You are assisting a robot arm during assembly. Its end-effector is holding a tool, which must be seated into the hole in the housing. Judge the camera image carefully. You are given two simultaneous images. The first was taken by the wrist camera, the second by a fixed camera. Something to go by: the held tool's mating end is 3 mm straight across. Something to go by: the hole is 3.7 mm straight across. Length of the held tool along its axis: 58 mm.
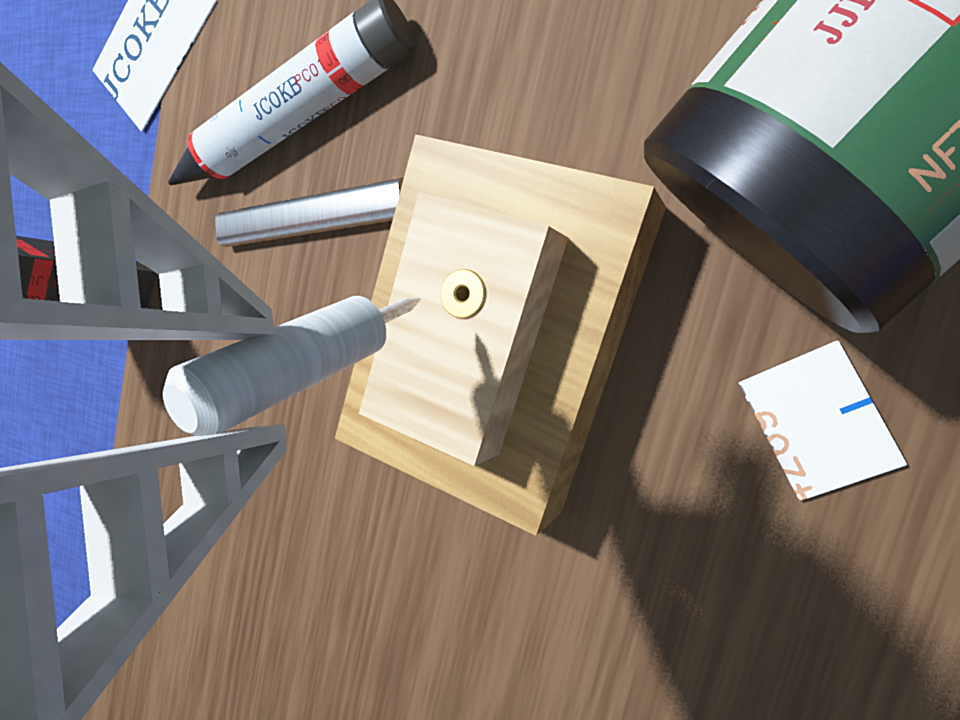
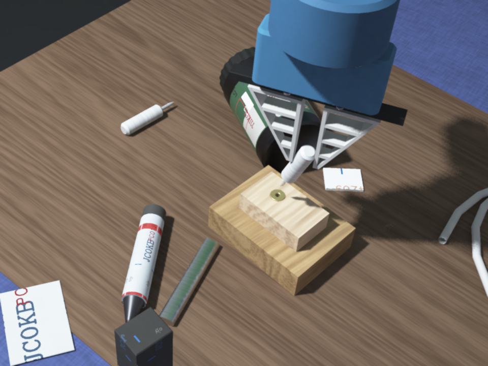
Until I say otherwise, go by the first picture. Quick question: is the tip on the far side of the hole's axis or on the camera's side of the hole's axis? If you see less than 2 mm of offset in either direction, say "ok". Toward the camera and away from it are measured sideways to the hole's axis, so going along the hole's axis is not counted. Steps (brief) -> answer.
The first picture: tip at [420, 299], hole at [461, 293]
The second picture: tip at [280, 186], hole at [277, 194]
Let g be the gap along the axis, d the offset away from the first picture's camera, and s the offset downward in the first picture
s ≈ 2.7 mm
In the first picture it looks 8.7 mm out along the axis: 0.44 g + 0.9 d - 0.02 s = 8.7
In the second picture it looks 6.3 mm out along the axis: 0.68 g - 0.65 d - 0.33 s = 6.3
Solving: g = 13.5 mm, d = 3.1 mm
So: Far side
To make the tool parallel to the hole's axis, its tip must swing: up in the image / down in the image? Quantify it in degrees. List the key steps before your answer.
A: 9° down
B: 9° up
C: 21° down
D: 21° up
Tip at [420, 299]
50 mm back along its center line: [224, 388]
If it were straight, that would be at [245, 275]
The difference has a component of 118.6 px down in the image
At about 6.69 px/mm, that's 118.6 / 6.69 = 17.7 mm
Its tail end leans asin(17.7 / 50) = 21° that way, so its tip points up in the image
So: C
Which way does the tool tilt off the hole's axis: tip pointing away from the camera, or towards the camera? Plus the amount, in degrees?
Towards, 7°
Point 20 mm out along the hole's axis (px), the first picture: [419, 286]
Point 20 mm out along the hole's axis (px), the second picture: [280, 176]
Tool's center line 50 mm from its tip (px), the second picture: [305, 156]
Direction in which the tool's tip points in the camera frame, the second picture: [-0.30, 0.41, 0.86]
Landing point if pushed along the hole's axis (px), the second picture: [278, 198]
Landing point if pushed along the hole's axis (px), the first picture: [448, 302]
